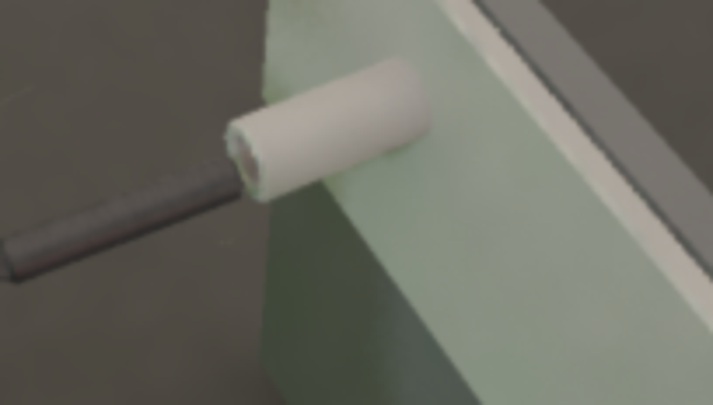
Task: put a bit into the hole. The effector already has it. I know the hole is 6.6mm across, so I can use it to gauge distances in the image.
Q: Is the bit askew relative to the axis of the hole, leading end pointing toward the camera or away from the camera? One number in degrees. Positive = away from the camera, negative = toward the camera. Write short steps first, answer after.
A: Leading end at (235, 175)
20 mm back along its center line: (87, 231)
If it were straight, that would be at (90, 234)
The difference has a component of 1.9 px away from the camera
At about 1.92 px/mm, that's 1.9 / 1.92 = 1.0 mm
Its back end leans asin(1.0 / 20) = 3° that way, so its leading end points toward the camera
=> -3

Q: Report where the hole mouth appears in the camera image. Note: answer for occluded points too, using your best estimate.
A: (245, 162)

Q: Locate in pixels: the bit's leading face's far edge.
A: (231, 177)

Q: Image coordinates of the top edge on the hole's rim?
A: (235, 138)

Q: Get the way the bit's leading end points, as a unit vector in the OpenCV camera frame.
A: [0.90, -0.32, 0.30]

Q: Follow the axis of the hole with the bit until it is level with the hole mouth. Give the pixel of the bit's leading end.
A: (252, 168)
